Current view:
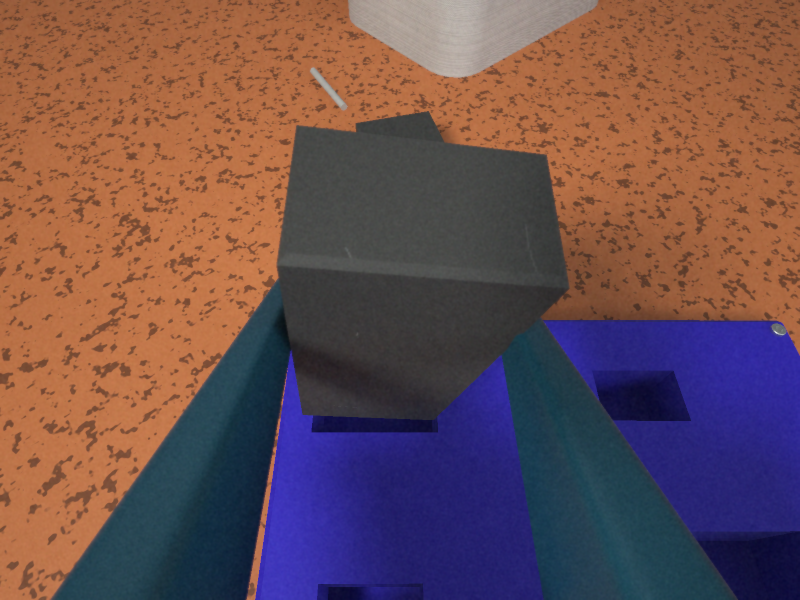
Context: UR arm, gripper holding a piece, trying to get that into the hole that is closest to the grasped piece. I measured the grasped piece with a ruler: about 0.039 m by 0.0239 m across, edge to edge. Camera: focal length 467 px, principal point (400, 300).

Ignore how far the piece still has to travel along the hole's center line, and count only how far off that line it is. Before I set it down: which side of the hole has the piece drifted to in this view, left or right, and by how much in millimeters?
Left, 1.3 millimeters
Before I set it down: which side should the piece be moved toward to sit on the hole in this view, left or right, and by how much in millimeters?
Right, 1.3 millimeters
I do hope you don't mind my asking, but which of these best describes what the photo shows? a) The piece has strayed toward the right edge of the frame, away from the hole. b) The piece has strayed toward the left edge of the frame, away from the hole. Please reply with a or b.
b
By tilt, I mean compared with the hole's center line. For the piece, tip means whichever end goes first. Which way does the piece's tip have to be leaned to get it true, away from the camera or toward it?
Toward
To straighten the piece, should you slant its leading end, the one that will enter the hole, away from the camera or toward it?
toward
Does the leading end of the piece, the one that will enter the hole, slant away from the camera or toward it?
away
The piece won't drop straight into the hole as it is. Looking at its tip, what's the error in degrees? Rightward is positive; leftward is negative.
-7°
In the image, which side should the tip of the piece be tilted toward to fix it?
Right
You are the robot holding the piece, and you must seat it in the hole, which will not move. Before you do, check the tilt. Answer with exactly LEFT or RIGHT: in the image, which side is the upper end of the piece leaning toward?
RIGHT
